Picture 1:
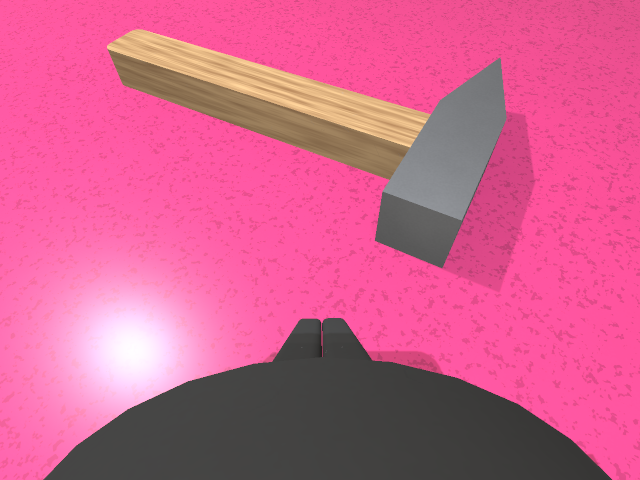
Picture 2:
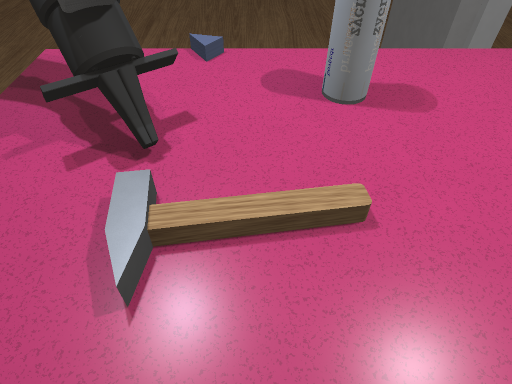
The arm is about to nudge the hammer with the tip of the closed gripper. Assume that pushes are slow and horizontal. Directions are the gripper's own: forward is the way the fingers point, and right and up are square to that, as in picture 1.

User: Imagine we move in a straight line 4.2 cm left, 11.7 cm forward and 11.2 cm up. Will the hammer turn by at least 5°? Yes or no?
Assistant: Yes
